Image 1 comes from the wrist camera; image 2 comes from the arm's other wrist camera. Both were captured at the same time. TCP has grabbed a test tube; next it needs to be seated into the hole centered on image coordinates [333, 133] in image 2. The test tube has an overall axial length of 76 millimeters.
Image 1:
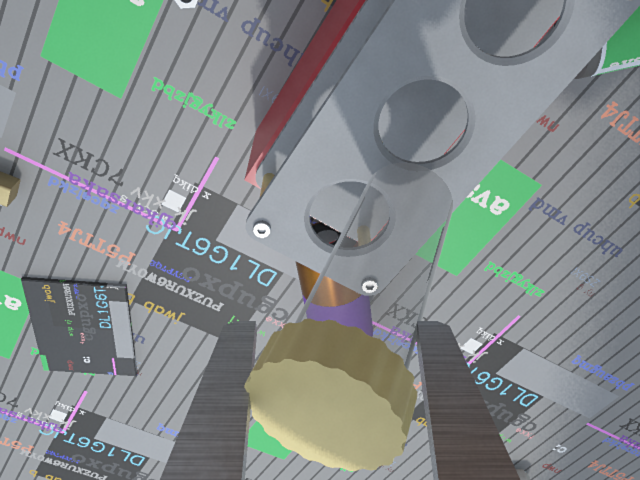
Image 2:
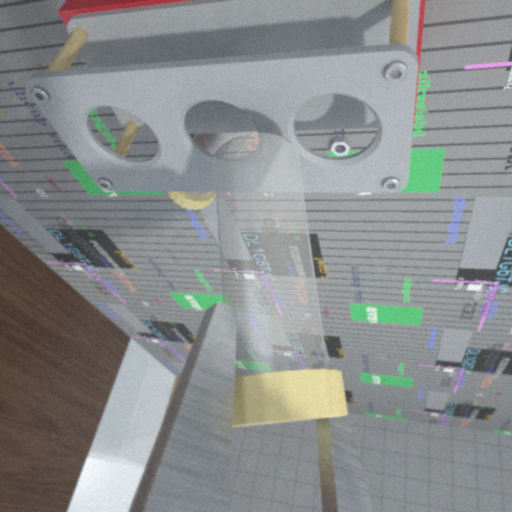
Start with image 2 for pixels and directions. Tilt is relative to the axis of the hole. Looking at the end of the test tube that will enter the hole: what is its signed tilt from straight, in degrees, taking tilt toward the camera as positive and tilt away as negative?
9°
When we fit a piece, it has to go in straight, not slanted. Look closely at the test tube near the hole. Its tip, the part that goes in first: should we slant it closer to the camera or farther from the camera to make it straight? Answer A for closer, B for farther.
B
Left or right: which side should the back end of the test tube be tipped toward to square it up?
Left
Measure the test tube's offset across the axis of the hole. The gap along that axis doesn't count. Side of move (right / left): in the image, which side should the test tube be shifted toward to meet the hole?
Right
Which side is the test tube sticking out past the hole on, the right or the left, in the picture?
left
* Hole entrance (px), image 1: (349, 219)
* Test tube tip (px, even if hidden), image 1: (408, 200)
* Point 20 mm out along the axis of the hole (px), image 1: (352, 255)
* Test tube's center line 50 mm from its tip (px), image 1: (360, 321)
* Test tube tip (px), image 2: (255, 156)
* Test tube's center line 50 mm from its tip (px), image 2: (272, 318)
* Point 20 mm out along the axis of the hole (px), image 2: (326, 180)
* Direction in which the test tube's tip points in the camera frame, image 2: [-0.10, -0.94, 0.33]
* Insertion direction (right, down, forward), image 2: [0.19, -0.85, 0.49]
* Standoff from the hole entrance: 15 mm
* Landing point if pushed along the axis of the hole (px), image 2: (264, 123)
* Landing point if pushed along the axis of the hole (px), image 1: (402, 176)
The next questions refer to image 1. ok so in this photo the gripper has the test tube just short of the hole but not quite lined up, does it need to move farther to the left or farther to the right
farther to the left
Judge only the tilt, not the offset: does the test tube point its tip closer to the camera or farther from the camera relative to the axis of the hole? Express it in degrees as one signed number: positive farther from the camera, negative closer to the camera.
0
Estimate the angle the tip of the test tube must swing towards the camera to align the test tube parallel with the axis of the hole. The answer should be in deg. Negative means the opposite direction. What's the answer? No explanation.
0
